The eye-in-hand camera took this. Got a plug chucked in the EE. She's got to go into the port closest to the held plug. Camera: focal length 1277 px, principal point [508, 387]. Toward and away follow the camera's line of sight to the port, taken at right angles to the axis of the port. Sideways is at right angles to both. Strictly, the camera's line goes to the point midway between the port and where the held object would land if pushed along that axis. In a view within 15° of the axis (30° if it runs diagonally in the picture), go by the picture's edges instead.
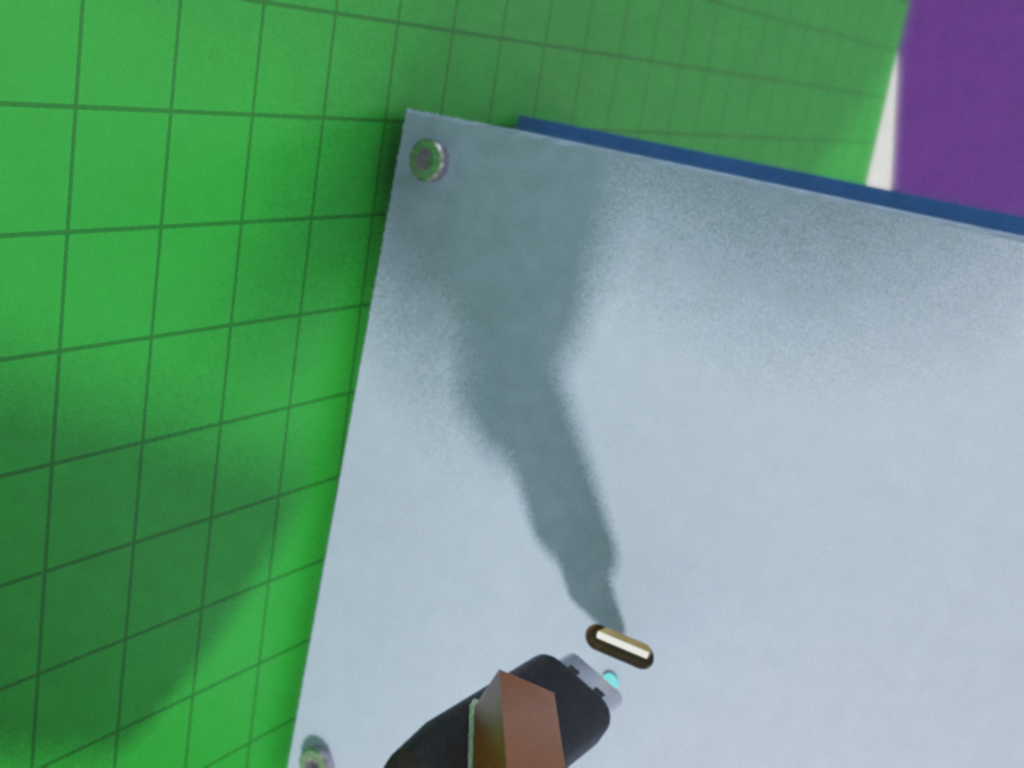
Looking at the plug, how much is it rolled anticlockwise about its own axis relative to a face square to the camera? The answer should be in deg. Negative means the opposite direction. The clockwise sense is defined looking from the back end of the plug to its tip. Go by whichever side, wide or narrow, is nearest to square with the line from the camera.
17.0

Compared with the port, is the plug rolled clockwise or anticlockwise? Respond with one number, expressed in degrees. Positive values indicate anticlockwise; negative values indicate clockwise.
-20.6

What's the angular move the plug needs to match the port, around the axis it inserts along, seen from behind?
20.6 degrees counterclockwise

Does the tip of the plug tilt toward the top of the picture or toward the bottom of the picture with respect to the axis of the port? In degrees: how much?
2.2° up

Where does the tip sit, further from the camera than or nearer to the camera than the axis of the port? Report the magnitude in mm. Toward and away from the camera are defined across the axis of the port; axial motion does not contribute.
1.8 mm further

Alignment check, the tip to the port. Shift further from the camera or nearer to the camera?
nearer

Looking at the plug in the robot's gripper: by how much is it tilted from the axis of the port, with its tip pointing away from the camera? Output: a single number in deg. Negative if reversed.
1.4

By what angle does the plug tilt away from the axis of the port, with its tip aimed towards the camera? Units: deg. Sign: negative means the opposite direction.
-1.4
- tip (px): [593, 680]
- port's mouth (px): [619, 646]
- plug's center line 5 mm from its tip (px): [574, 693]
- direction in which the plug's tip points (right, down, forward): [0.48, -0.09, 0.87]
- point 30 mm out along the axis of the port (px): [481, 724]
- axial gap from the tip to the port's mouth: 5.8 mm
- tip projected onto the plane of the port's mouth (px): [615, 666]
